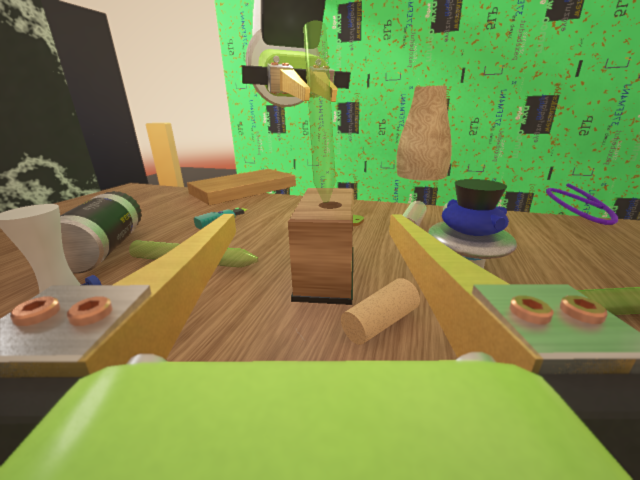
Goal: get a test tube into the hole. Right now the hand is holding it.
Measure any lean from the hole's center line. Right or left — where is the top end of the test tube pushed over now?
It is pushed over to the left.
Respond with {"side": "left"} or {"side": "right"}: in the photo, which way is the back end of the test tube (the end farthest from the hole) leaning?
{"side": "left"}
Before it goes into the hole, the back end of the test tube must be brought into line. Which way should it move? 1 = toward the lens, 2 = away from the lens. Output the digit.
1
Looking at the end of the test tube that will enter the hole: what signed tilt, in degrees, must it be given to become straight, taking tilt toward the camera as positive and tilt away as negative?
-21°
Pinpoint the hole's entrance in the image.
[330, 205]
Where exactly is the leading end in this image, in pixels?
[326, 202]
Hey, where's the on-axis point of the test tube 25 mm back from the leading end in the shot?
[323, 162]
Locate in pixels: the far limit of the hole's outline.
[330, 201]
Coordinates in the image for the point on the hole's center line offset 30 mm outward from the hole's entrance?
[329, 156]
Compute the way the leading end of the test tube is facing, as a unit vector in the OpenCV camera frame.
[0.06, 1.00, 0.03]
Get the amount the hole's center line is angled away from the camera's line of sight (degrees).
72
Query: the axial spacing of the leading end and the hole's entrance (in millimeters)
1.9
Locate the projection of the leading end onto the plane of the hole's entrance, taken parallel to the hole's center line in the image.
[326, 205]
